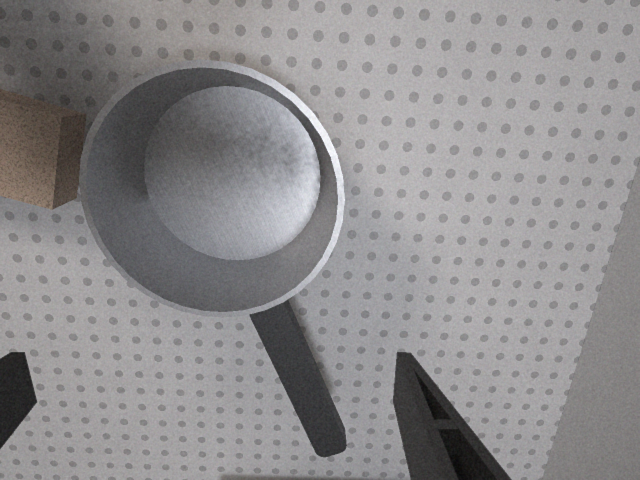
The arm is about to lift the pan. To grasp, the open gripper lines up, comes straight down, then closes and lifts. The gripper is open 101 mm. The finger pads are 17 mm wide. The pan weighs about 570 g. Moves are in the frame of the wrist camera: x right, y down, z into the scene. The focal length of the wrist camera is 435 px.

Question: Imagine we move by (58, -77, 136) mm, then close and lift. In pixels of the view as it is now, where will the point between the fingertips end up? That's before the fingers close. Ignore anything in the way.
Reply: (367, 175)

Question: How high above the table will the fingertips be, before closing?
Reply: 32 mm

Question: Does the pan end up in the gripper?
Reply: Yes

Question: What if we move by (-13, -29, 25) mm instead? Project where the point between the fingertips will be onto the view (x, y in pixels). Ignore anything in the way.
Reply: (195, 268)

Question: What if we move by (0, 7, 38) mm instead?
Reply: (239, 364)
